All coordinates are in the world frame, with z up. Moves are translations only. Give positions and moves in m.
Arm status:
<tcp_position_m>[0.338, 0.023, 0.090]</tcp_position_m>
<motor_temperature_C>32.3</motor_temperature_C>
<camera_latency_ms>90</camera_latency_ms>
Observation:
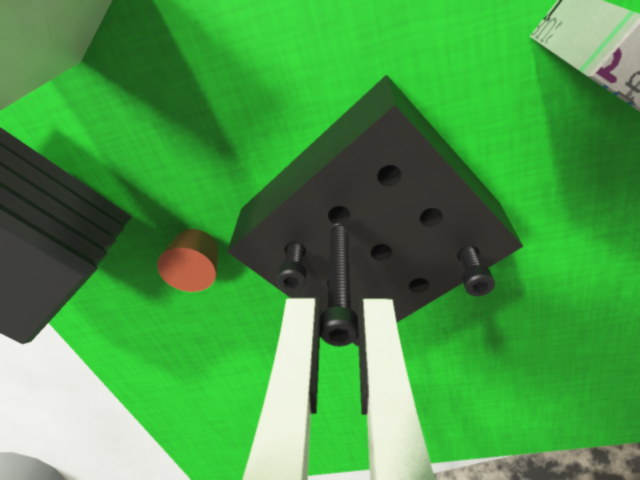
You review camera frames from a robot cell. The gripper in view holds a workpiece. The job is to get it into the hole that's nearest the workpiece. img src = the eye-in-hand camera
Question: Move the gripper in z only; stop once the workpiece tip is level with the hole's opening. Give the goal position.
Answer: [0.338, 0.023, 0.082]
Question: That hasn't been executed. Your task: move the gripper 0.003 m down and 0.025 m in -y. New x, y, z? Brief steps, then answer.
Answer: Now at [0.338, 0.023, 0.090]
Move by [0.000, -0.025, -0.003]
x: 0.338 + 0.000 = 0.338
y: 0.023 - 0.025 = -0.002
z: 0.090 - 0.003 = 0.087
Answer: [0.338, -0.002, 0.087]
